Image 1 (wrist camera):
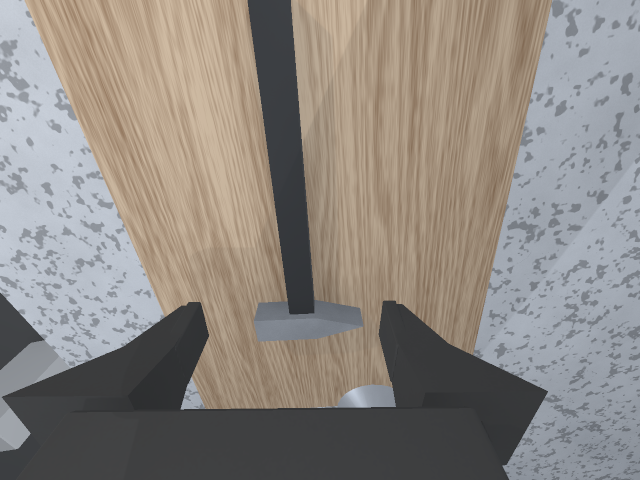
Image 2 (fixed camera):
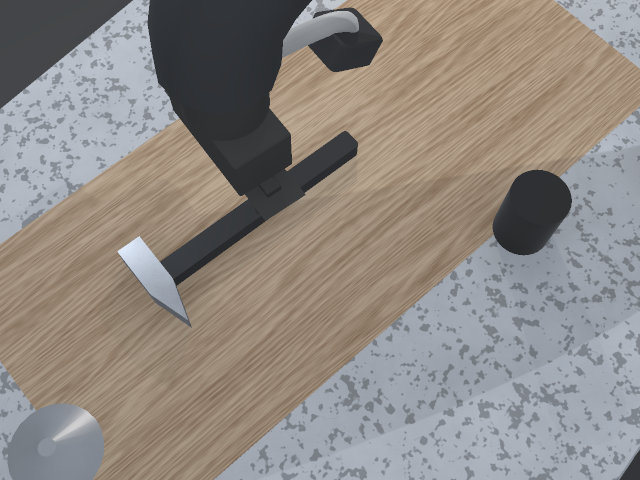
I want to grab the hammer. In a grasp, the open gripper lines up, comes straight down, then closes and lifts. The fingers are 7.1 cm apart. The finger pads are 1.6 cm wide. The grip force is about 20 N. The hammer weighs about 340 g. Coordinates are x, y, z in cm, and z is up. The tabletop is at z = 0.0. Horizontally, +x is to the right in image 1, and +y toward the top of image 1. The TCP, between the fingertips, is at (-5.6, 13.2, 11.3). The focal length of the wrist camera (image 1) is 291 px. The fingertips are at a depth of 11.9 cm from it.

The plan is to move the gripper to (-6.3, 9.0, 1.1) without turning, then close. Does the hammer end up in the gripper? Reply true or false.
true

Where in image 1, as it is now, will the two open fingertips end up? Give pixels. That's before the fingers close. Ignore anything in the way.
(250, 267) and (341, 267)

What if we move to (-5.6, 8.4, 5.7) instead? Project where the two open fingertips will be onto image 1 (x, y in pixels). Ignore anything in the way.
(248, 313) and (356, 312)

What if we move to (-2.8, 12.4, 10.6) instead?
(279, 321) and (439, 319)
